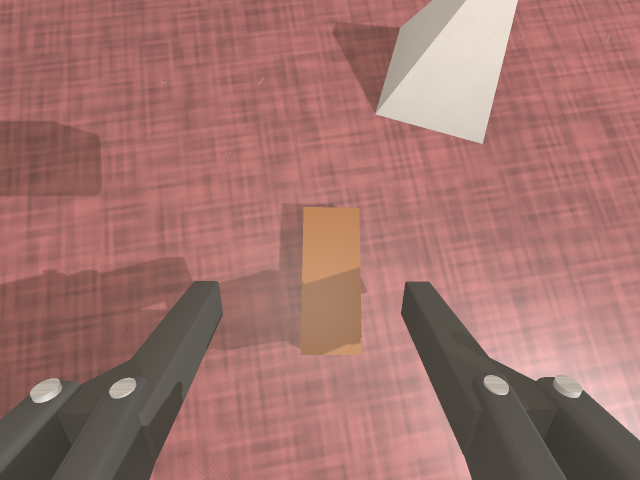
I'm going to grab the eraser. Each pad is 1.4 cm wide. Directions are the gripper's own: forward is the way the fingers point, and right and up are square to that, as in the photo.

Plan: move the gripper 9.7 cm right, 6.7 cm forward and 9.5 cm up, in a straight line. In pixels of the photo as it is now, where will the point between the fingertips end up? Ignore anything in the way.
[529, 33]

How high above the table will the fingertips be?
2.5 cm

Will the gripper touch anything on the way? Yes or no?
Yes

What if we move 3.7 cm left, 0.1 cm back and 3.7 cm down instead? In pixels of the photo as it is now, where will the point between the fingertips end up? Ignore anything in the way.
[220, 380]

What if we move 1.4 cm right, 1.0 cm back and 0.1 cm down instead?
[355, 318]
